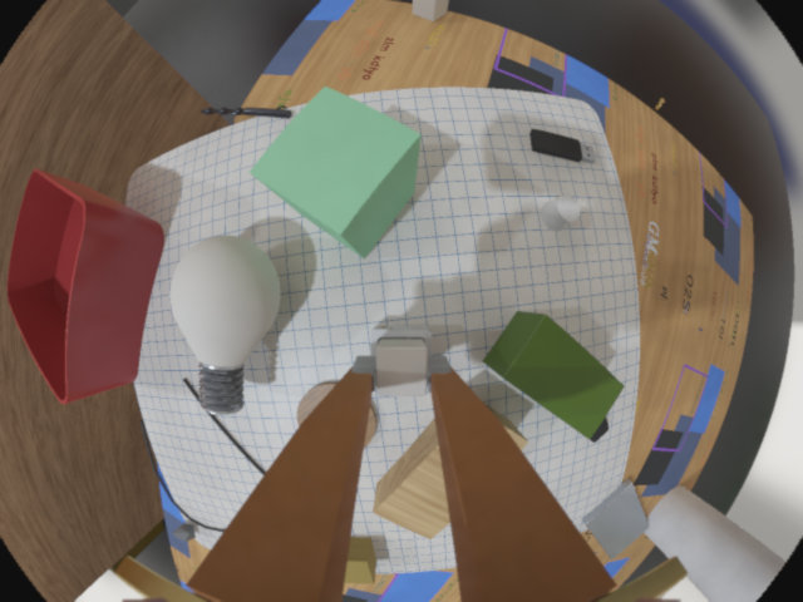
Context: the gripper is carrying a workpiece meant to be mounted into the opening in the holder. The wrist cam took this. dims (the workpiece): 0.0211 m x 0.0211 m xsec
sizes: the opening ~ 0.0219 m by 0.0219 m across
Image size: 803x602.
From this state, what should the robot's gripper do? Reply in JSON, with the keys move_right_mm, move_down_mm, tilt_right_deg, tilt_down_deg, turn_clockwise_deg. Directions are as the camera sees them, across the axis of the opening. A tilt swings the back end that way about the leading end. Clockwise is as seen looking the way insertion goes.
{"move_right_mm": -0.3, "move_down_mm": -0.1, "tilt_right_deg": 0, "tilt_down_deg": 0, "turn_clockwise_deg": 0}
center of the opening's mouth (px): [401, 359]
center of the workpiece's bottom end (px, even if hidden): [401, 360]
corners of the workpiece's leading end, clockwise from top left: [380, 340], [422, 340], [421, 379], [381, 379]
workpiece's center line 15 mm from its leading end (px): [401, 367]
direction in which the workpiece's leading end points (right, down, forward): [0.00, -0.01, 1.00]
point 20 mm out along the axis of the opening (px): [400, 369]
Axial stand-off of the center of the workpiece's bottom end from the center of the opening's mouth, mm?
Can't tell exactly from nearly end-on: roughly 0 to 8 mm. A side view would help.
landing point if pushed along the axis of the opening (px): [401, 360]
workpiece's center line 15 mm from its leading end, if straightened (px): [401, 367]
